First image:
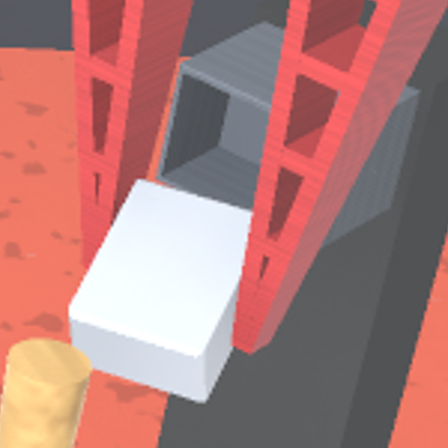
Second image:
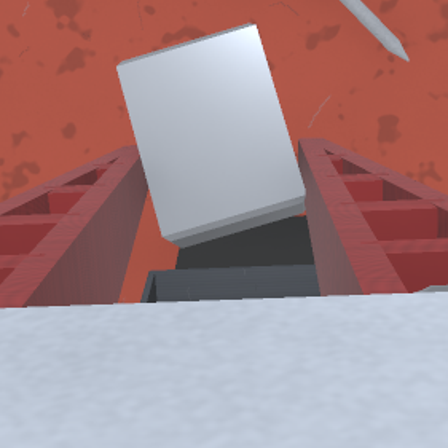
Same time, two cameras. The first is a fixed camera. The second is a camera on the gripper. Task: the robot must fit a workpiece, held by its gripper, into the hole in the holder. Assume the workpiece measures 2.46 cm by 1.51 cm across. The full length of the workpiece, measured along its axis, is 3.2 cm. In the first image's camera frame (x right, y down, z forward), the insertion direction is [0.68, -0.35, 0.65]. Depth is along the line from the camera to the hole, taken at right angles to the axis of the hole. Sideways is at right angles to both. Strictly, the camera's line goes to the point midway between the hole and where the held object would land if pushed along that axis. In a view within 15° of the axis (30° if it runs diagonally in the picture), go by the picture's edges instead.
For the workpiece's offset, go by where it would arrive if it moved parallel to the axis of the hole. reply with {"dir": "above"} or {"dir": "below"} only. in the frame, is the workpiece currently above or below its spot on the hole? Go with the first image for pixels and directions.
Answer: {"dir": "below"}
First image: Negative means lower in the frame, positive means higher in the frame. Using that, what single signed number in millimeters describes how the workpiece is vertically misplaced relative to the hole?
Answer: -6.4 mm
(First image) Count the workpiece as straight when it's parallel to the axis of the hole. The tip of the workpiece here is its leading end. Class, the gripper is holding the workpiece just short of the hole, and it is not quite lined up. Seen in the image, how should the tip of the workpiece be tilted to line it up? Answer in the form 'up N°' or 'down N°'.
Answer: down 28°
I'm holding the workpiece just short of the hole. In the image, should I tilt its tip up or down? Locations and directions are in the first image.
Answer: Down
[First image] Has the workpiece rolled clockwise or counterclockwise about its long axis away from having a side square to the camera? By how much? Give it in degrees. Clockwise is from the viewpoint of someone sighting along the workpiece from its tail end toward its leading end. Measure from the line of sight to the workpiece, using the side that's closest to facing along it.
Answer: counterclockwise, 18°
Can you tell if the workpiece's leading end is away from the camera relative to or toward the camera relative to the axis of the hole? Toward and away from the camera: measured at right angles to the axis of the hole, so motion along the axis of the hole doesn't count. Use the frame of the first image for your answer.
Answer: away
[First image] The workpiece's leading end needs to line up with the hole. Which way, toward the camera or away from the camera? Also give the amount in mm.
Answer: toward, 7.1 mm
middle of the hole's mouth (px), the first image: (243, 159)
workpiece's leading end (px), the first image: (206, 220)
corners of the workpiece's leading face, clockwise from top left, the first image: (144, 179), (267, 215), (268, 261), (147, 226)
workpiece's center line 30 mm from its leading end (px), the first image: (139, 351)
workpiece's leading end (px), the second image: (239, 226)
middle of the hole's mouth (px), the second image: (241, 292)
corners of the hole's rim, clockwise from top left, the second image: (154, 272), (329, 265), (342, 316), (140, 324)
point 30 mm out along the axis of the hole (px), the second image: (233, 112)
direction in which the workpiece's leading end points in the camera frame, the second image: [0.27, 0.95, -0.15]
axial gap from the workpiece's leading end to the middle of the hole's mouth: 8.2 mm
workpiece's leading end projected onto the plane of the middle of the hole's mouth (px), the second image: (241, 271)
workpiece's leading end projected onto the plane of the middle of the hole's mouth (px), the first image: (232, 206)
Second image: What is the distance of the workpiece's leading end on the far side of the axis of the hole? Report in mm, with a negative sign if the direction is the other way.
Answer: +9.5
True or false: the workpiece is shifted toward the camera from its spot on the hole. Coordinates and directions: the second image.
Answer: False
